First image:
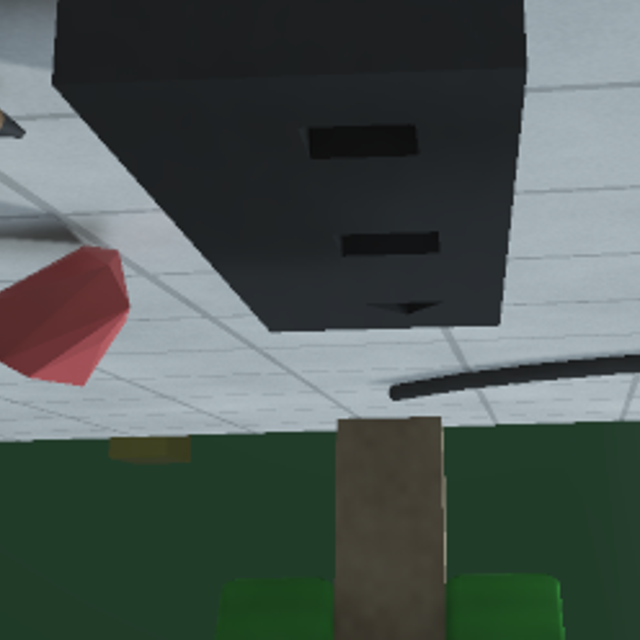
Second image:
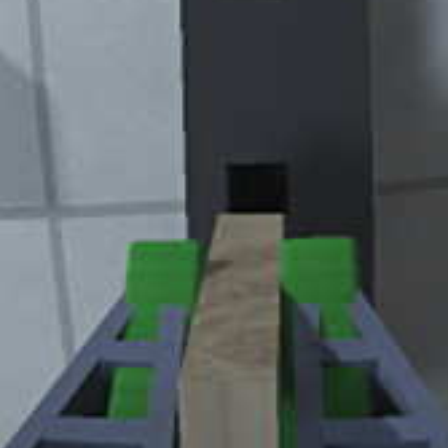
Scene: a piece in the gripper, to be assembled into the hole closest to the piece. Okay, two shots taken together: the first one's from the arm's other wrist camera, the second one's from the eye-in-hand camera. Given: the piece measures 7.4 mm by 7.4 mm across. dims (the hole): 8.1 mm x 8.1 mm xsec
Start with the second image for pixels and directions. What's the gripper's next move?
Swing the piece's tail end 5.0° toward the top of the picture, pivoting on its leading end. Shift the piece 4 mm toward the top of the picture. Then push it straight in.

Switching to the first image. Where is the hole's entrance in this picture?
[388, 244]

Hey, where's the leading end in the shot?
[391, 426]

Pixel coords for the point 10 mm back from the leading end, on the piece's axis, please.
[392, 572]

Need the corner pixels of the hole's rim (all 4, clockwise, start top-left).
[332, 235], [438, 231], [440, 253], [341, 256]

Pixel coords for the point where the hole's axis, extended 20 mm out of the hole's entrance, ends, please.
[393, 511]

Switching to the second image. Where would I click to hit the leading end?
[251, 244]

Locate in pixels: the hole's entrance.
[257, 192]

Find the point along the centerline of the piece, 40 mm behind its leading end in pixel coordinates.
[231, 400]

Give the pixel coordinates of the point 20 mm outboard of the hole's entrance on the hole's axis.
[249, 226]

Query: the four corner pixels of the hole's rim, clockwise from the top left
[225, 163], [287, 162], [289, 221], [227, 222]

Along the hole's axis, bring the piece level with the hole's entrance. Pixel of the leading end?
[256, 218]

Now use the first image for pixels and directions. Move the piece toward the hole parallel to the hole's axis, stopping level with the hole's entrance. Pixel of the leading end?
[388, 234]
